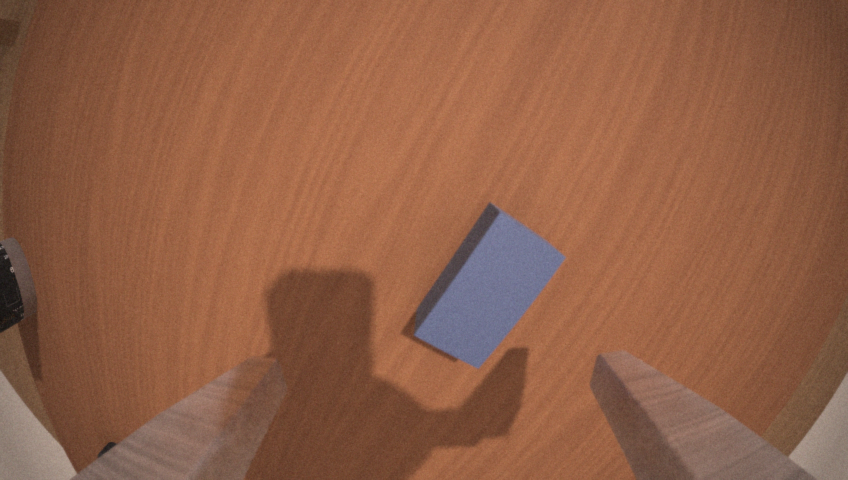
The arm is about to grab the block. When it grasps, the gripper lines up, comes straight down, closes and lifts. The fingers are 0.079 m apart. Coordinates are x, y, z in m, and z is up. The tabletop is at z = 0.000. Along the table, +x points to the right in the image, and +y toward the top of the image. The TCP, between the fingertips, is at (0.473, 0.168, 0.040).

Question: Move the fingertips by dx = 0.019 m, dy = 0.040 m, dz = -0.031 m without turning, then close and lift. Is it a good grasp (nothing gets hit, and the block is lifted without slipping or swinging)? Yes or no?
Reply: No

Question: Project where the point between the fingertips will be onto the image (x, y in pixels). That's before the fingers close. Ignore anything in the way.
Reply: (506, 195)

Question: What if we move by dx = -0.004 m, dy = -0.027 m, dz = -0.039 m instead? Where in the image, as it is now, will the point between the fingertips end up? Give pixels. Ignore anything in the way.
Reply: (425, 371)

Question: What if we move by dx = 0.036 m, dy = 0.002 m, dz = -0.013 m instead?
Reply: (567, 342)

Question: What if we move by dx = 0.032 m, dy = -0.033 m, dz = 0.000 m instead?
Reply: (541, 457)

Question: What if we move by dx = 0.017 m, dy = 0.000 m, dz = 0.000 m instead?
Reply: (508, 380)
